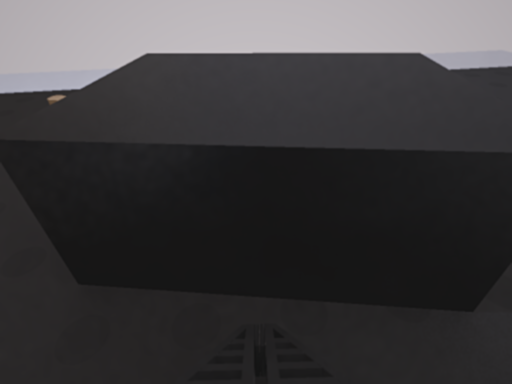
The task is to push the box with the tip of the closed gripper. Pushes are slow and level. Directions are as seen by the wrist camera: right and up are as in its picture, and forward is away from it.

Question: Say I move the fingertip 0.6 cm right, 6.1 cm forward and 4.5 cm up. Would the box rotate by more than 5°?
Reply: No.

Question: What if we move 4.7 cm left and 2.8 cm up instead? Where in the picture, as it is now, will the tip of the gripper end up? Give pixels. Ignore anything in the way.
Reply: (150, 271)

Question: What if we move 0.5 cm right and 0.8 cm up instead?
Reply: (270, 318)
